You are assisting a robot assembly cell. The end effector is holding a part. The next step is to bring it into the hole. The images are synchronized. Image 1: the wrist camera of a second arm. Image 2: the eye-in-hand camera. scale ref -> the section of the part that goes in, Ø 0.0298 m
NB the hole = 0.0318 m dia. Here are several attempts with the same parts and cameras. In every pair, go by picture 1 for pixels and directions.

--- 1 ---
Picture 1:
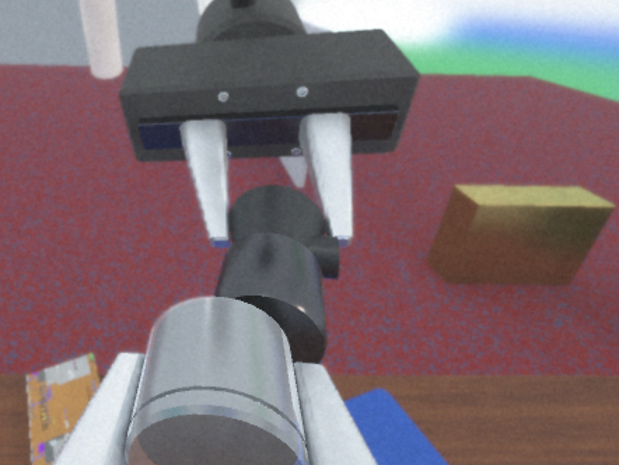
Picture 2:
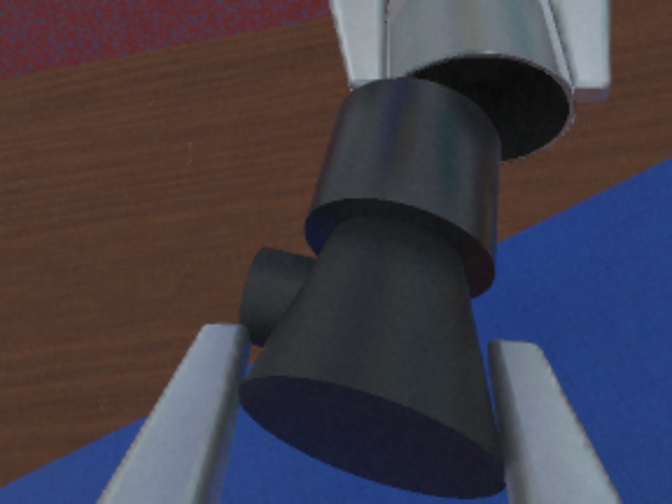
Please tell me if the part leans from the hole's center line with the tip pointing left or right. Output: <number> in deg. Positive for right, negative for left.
-9
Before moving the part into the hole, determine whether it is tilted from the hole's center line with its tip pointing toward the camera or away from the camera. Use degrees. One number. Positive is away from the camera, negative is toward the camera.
1
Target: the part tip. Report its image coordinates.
(264, 338)
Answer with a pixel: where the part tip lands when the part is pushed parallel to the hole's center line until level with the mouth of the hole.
(265, 352)

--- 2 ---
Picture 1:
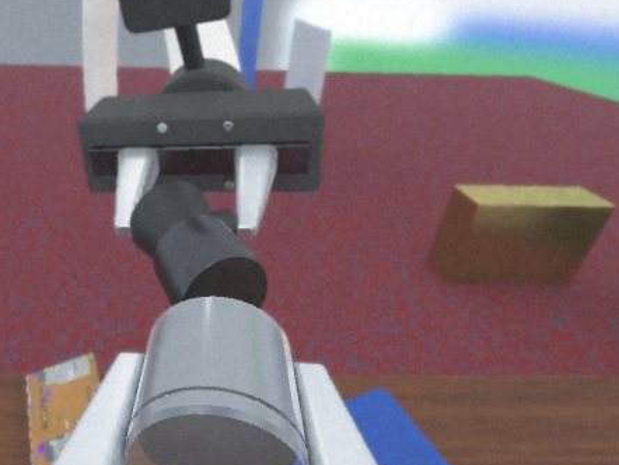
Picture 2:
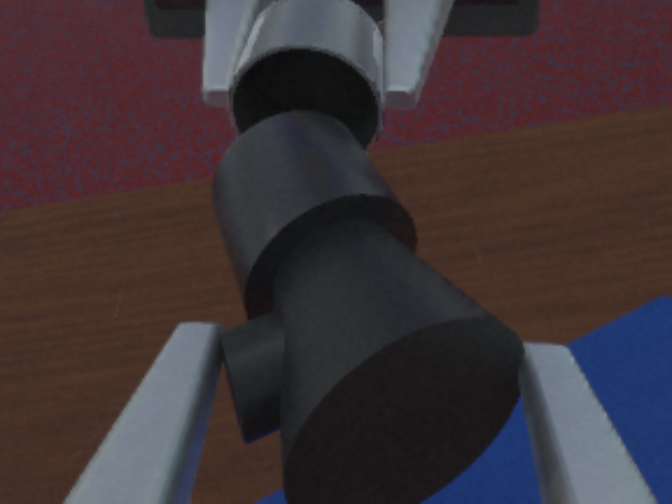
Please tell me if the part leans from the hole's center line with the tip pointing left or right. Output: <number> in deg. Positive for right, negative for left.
28
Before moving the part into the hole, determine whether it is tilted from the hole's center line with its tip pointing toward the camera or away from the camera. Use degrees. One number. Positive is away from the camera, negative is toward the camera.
-3
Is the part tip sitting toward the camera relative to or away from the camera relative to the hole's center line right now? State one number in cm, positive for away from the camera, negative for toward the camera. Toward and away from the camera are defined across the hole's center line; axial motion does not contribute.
0.1
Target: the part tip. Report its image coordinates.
(225, 299)
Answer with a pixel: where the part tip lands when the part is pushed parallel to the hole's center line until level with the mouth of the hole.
(225, 353)

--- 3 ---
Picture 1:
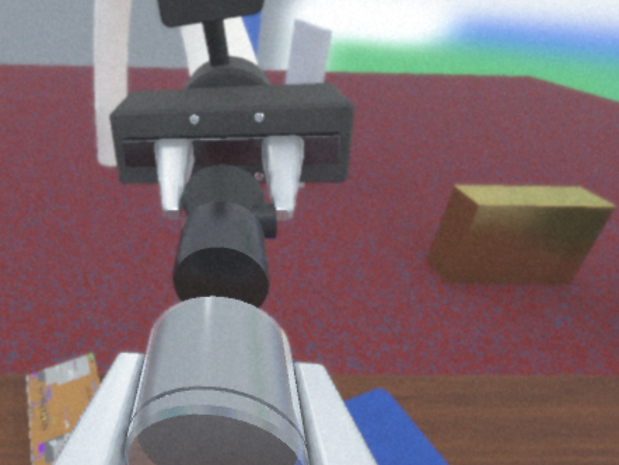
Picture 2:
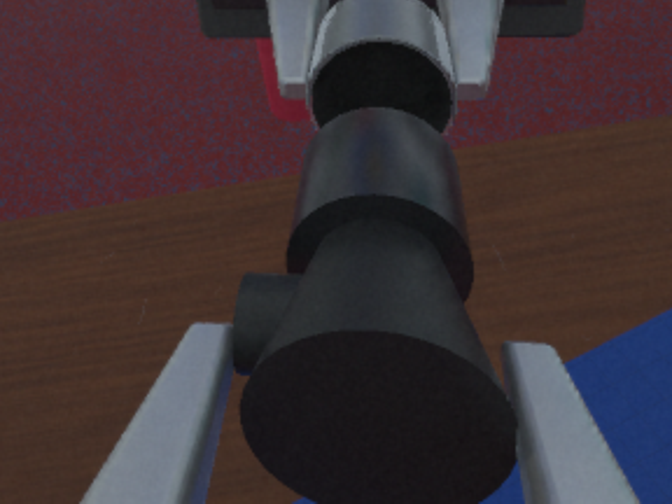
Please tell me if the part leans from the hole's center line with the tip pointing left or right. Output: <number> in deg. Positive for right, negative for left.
0
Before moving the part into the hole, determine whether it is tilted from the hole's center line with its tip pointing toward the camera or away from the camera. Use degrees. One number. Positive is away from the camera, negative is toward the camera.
0
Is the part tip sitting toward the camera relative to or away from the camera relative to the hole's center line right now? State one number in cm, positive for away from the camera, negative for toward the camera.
0.0
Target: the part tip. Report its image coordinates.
(220, 285)
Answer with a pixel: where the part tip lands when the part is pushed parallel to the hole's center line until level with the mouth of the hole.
(218, 349)

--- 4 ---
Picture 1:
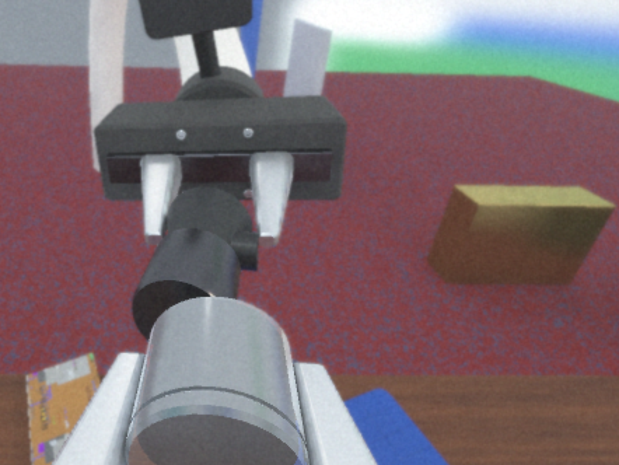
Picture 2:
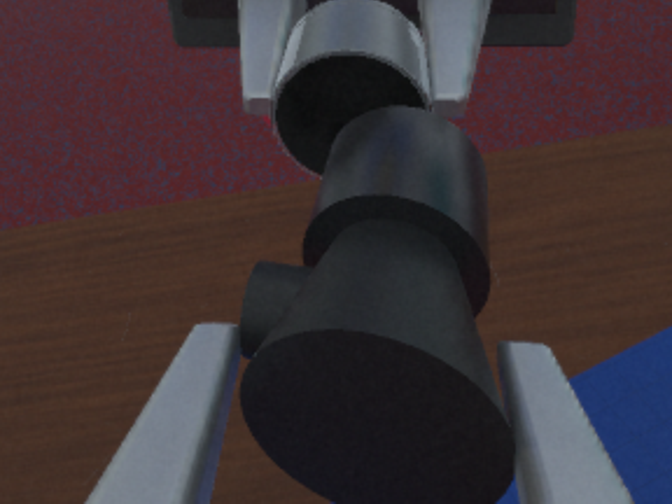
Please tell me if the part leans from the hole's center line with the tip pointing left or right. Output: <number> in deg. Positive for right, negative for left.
-7
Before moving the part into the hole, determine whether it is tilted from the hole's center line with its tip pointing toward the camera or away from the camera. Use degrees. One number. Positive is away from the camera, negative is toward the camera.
0
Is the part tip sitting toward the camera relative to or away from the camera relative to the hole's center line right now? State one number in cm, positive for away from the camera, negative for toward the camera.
0.4
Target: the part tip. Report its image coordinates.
(179, 321)
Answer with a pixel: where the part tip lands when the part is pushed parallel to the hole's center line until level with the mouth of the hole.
(174, 355)

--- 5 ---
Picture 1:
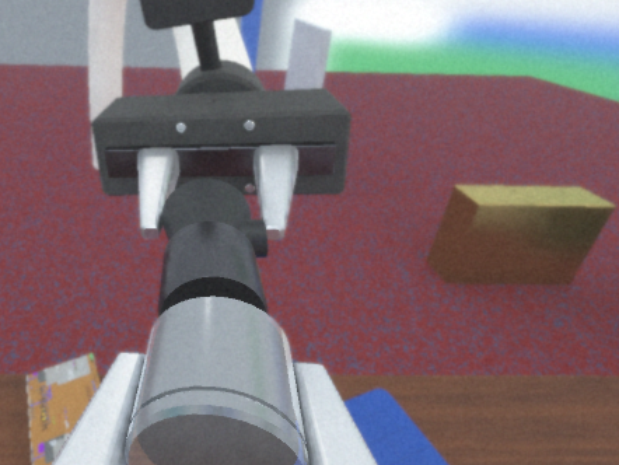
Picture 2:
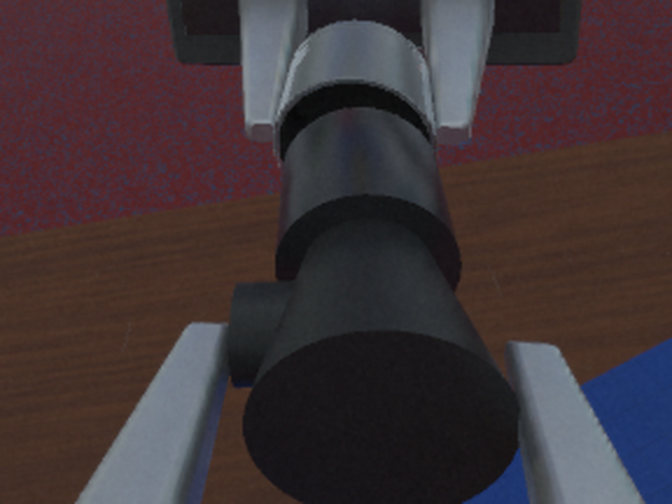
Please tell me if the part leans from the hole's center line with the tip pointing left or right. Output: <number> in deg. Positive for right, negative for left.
5
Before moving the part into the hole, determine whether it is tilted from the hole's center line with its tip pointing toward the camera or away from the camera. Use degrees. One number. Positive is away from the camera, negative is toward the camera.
0
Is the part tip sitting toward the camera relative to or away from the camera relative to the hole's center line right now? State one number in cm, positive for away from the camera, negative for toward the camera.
-0.1
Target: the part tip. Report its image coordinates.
(212, 319)
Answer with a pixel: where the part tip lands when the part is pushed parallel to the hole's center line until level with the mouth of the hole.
(211, 345)
